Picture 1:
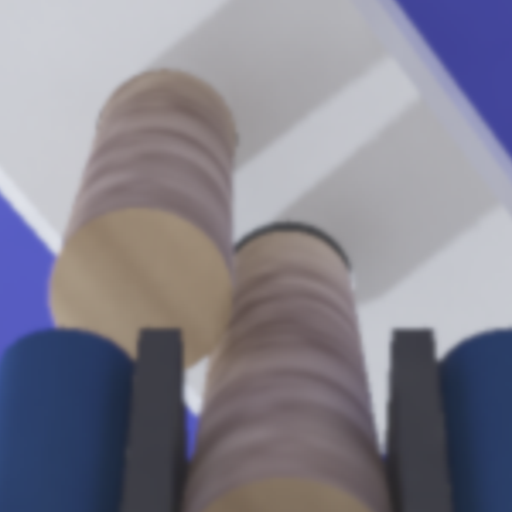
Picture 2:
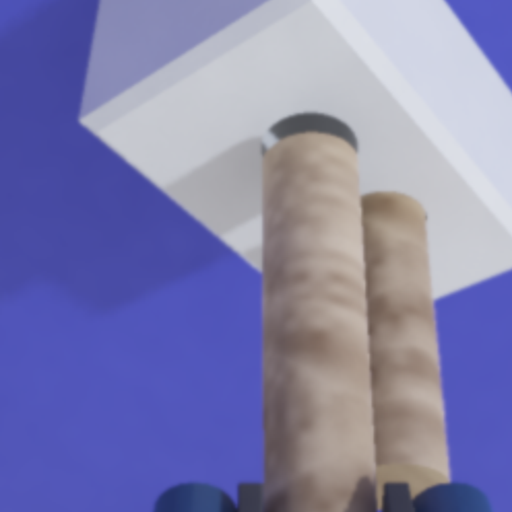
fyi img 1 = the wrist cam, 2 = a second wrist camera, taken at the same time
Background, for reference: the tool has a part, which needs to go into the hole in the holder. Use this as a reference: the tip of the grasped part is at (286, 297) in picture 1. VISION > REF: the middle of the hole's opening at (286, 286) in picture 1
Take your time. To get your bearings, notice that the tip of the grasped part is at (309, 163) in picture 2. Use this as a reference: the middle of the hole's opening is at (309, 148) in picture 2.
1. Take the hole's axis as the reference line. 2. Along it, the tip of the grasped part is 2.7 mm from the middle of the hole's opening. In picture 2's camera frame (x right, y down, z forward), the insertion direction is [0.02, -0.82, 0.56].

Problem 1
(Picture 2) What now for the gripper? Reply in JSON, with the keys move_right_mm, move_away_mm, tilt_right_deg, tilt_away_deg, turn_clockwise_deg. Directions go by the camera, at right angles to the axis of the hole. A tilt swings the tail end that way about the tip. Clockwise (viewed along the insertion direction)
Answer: {"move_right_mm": 0.0, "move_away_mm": 0.1, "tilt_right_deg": -1, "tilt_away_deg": -7, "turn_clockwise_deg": 0}
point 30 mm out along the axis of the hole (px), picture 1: (296, 426)
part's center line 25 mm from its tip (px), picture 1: (286, 375)
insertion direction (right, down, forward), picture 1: [-0.02, -0.42, 0.91]
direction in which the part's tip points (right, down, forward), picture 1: [0.00, -0.30, 0.95]
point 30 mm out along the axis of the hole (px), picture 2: (310, 352)
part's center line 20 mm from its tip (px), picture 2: (314, 308)
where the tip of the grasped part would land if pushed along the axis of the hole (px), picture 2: (309, 148)
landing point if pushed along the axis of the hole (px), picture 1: (285, 287)

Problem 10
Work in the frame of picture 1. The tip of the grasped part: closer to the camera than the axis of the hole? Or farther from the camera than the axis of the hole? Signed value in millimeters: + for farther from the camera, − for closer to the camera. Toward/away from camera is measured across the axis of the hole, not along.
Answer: +0.1
